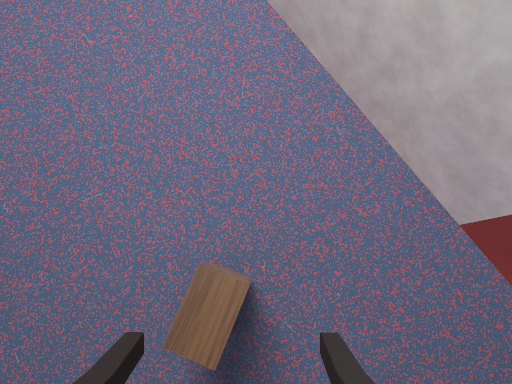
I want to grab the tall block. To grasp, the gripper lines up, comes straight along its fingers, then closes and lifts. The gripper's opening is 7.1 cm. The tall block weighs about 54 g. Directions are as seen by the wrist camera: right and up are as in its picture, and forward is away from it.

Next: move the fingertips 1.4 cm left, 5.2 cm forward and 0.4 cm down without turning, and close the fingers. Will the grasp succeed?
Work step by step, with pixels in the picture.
Open fingertips: (149, 307) and (276, 308)
Their height above the table: 5.2 cm
Way in: clear.
The fingers overlap it by 3.2 cm from their tips.
Width at the pads: 3.4 cm
Once gripped, the pads press on it head-on.
Weight: about 54 g
Center of mass: (216, 305)
The pads can hold that.
Answer: Yes

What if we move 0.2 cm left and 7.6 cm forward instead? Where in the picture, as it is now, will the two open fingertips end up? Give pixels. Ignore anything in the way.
(181, 288) and (294, 288)

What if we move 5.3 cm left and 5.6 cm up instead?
(12, 205) and (188, 205)
